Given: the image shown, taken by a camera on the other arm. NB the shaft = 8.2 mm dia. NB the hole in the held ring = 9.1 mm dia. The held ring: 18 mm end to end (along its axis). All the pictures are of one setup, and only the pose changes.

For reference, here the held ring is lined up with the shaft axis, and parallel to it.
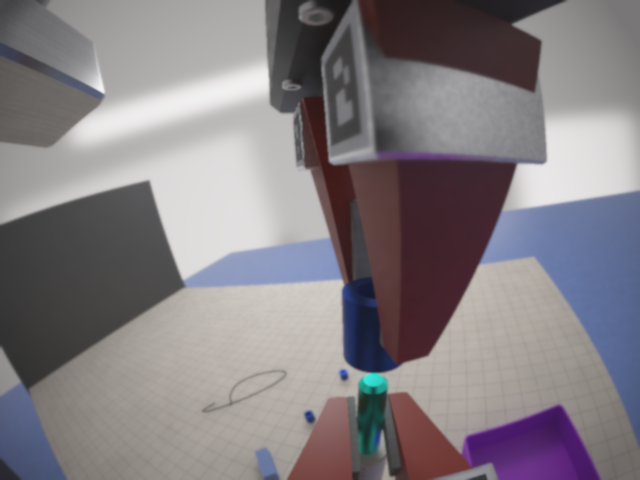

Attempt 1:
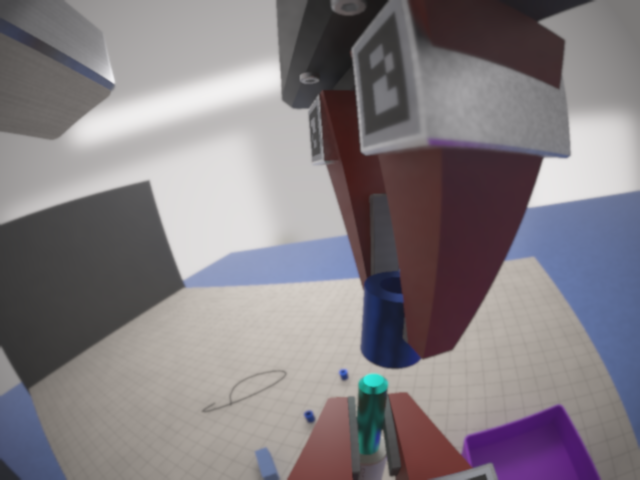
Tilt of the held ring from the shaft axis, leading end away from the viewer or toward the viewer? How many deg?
1° away

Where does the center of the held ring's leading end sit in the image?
x=392, y=348

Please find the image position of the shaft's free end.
x=373, y=379

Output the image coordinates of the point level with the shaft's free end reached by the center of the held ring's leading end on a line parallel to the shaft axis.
x=389, y=378

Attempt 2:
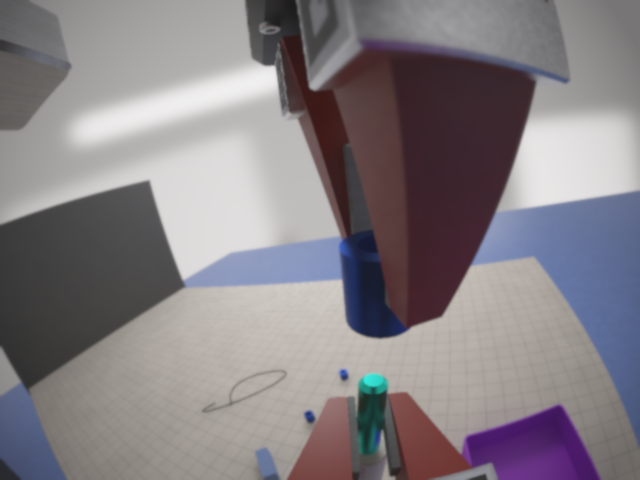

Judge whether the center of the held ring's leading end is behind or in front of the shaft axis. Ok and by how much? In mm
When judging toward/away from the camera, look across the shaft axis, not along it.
1.6 mm in front

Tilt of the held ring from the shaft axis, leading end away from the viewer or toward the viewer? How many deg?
8° away

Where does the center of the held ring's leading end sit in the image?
x=381, y=315

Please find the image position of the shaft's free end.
x=373, y=379

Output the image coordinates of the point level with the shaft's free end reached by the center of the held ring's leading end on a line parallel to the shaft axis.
x=377, y=383

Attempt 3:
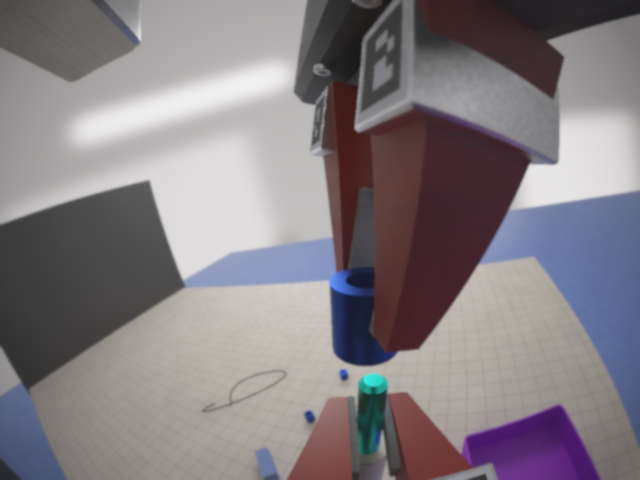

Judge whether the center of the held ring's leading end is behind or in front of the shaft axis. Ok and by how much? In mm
1.0 mm in front

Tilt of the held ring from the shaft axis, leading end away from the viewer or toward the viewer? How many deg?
0°

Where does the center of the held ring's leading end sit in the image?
x=365, y=346

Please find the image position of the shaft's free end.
x=373, y=379

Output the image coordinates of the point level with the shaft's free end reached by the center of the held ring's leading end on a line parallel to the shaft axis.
x=364, y=381

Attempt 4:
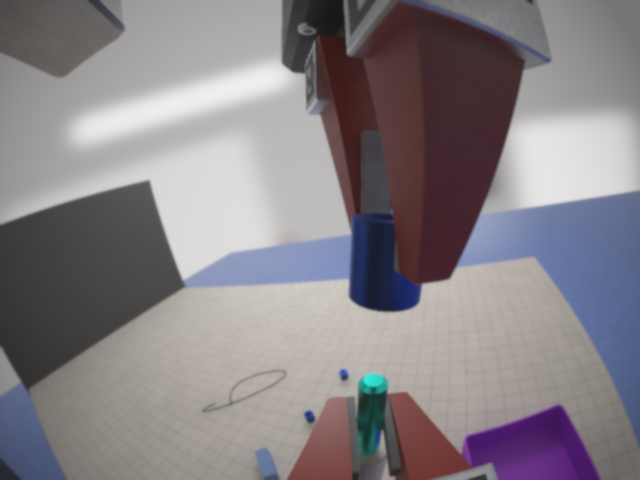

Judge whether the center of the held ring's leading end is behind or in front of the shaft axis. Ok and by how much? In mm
0.4 mm in front

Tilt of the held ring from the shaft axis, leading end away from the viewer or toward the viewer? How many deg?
3° toward

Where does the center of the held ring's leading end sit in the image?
x=384, y=296

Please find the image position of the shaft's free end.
x=373, y=379

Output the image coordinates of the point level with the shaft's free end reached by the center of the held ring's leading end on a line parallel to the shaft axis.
x=379, y=380
